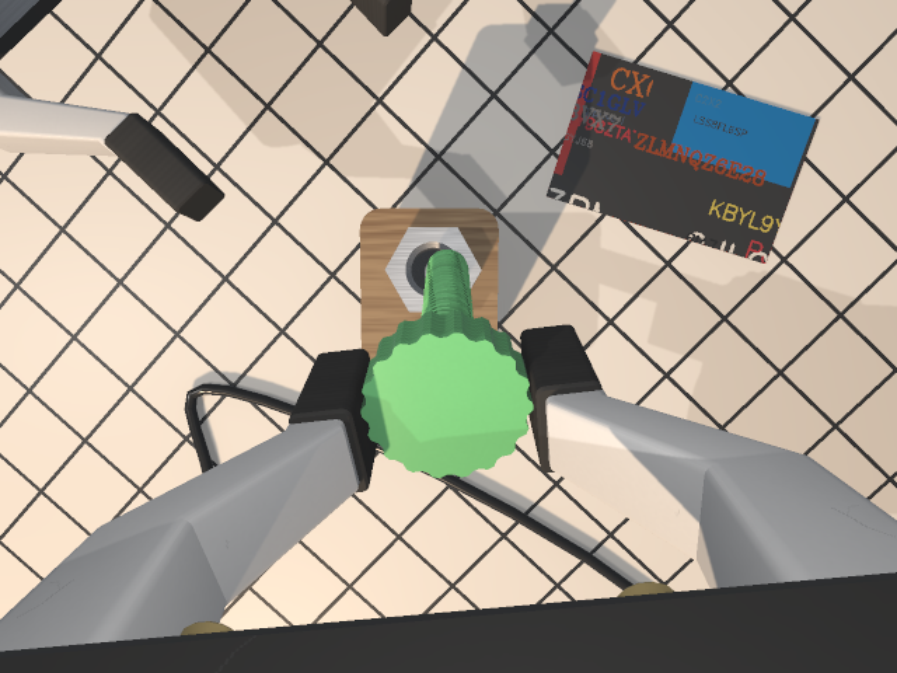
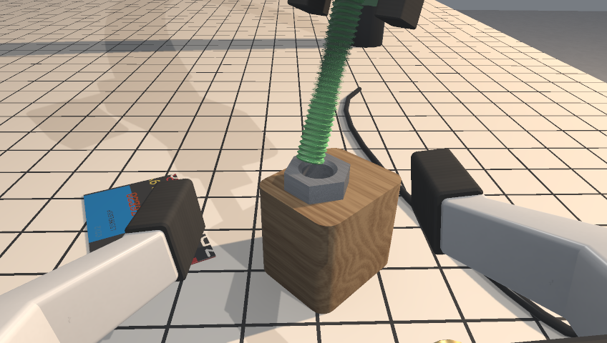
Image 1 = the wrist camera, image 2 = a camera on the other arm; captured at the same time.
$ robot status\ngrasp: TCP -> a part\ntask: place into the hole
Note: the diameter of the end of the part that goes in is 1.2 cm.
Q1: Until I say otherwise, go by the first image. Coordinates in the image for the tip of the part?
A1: (447, 268)
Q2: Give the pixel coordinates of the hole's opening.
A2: (433, 269)
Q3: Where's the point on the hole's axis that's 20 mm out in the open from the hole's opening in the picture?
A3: (427, 267)
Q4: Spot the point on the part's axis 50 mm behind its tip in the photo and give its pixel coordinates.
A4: (447, 348)
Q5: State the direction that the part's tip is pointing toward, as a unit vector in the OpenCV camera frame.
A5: [0.00, -0.45, 0.89]
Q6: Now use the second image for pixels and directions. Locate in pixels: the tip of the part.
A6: (309, 160)
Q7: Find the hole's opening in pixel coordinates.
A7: (317, 168)
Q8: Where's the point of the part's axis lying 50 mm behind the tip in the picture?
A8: (340, 34)
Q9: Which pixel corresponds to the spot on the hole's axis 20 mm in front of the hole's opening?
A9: (319, 122)
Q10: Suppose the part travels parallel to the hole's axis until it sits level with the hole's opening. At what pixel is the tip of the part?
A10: (309, 164)
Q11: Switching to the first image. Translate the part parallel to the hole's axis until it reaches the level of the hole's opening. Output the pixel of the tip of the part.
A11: (448, 268)
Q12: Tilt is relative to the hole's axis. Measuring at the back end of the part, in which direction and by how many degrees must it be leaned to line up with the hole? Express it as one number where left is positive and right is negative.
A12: +3°
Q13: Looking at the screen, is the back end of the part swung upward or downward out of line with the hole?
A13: downward
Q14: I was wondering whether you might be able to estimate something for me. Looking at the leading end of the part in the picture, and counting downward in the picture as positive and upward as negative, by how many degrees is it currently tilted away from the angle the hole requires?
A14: -20°
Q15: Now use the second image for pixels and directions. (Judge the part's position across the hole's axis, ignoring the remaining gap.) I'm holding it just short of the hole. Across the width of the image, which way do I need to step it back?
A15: To the right.
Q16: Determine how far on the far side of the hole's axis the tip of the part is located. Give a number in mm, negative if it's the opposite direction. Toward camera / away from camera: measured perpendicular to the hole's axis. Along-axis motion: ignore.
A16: +2.7
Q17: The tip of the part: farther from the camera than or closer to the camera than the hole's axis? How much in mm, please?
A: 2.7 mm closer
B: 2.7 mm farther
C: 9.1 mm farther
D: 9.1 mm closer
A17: B
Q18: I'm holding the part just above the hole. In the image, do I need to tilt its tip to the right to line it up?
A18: Yes
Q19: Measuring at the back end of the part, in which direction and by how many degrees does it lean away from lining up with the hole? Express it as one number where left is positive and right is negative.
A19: -12°
